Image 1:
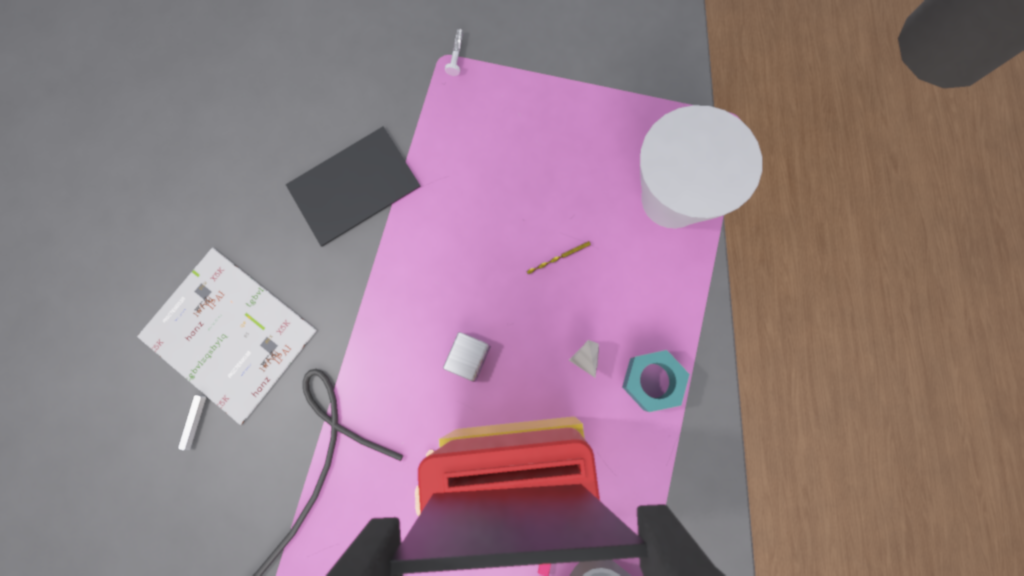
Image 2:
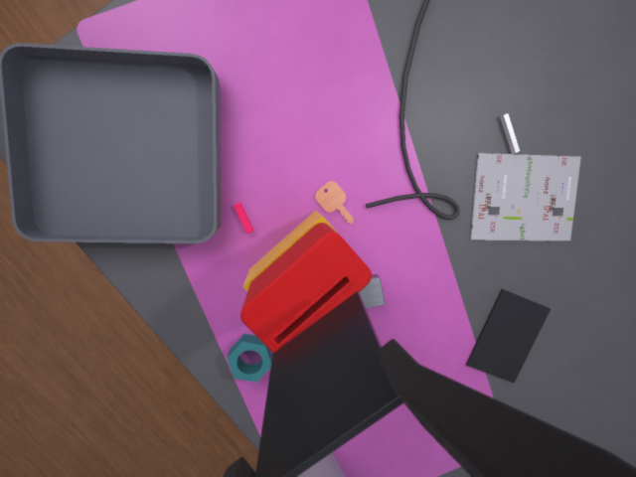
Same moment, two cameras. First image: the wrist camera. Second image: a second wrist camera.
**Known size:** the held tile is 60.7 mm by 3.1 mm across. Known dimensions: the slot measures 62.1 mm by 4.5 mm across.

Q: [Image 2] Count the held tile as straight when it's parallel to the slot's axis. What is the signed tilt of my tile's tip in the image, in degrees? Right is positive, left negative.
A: 4°
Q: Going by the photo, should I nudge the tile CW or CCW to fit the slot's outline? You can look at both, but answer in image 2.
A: Nudge it 3° CCW.
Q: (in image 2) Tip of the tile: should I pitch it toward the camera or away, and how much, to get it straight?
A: Away, 4°
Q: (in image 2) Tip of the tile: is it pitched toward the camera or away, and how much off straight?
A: Toward, 4°
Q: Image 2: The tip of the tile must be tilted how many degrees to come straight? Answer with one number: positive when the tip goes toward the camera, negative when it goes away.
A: -4°
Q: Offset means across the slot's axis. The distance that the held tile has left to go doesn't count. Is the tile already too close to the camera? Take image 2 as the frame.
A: Yes
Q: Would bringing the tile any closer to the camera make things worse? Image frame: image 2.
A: Yes
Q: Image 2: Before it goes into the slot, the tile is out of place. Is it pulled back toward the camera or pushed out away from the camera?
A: Pulled back
